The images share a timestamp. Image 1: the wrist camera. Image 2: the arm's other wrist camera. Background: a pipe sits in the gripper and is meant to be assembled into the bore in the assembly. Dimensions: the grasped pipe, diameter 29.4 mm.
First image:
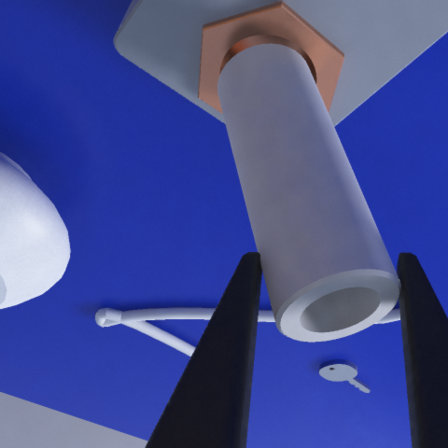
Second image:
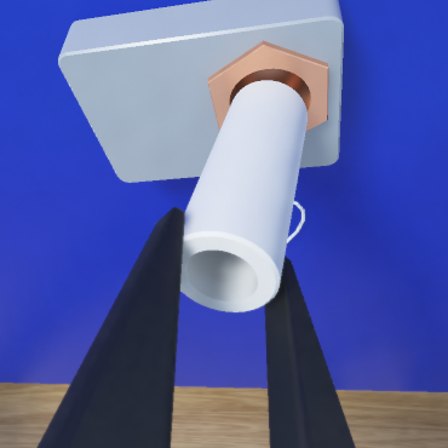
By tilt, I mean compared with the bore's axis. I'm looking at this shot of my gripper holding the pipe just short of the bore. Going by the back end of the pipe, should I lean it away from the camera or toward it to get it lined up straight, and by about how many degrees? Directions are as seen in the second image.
Away from the camera, 14°
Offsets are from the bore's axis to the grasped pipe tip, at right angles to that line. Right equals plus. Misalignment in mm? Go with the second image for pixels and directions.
-0.9 mm
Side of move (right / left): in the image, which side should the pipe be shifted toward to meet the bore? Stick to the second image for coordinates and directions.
Right
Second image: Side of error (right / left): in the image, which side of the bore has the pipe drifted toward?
Left
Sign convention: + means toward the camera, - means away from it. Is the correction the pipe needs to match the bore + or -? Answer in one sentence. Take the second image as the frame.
The correction is +.
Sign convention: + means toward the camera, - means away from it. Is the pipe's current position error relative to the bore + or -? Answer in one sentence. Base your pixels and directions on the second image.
The error is -.
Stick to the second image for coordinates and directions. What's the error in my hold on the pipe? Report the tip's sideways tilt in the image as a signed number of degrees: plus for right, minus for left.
9°
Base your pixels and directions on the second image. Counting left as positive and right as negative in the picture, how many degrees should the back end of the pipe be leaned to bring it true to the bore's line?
-9°
